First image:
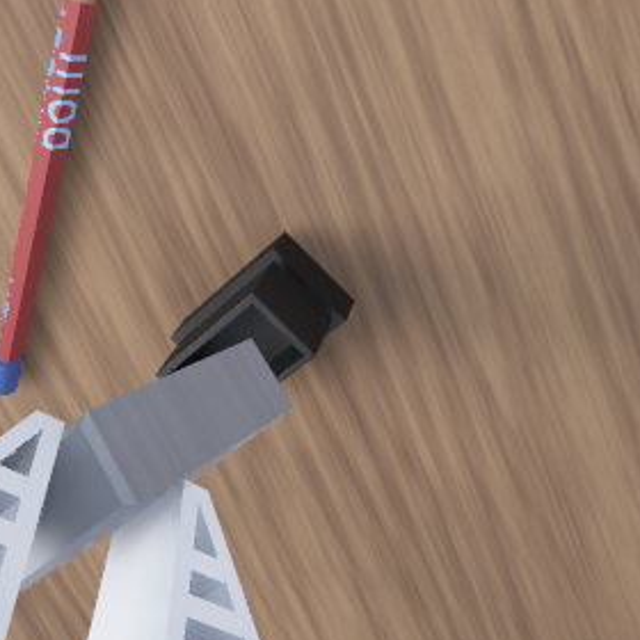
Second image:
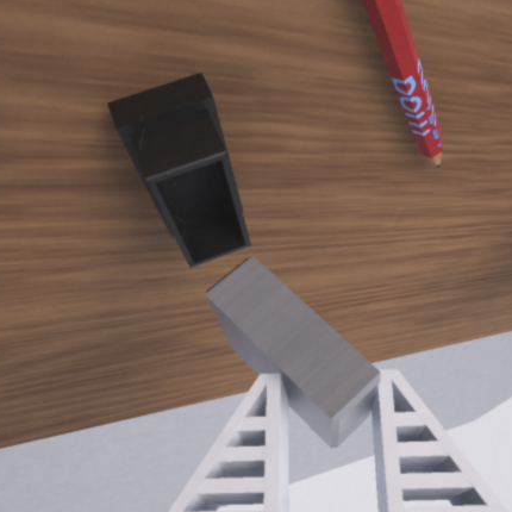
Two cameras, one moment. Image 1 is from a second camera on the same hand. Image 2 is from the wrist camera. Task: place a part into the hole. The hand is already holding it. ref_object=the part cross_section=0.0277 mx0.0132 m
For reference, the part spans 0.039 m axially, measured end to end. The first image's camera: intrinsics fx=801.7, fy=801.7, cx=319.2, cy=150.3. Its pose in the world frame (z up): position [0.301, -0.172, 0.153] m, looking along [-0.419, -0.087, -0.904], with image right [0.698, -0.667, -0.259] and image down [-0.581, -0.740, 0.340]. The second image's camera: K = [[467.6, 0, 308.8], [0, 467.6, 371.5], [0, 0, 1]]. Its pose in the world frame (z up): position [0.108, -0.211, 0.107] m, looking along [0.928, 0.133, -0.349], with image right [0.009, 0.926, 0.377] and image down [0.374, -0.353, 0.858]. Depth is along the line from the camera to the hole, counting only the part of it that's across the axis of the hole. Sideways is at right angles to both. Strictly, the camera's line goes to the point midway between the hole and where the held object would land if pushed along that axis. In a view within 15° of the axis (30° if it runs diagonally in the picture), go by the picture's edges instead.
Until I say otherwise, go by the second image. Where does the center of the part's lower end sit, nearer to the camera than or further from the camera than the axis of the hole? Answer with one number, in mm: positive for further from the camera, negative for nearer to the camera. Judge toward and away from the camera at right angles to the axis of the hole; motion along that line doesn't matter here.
8.5

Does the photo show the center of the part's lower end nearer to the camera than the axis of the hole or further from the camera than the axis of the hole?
Further
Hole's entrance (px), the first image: (231, 367)
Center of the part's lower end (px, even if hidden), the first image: (223, 410)
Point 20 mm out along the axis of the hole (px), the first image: (191, 433)
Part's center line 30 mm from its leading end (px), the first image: (97, 480)
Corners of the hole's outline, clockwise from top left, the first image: (163, 377), (252, 303), (304, 355), (212, 425)
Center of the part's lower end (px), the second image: (237, 303)
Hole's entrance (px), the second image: (206, 217)
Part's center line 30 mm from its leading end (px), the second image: (326, 388)
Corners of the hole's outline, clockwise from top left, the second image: (155, 182), (221, 159), (245, 244), (194, 263)
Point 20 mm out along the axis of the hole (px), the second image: (233, 285)
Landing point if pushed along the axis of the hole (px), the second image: (212, 241)
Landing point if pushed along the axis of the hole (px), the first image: (260, 347)
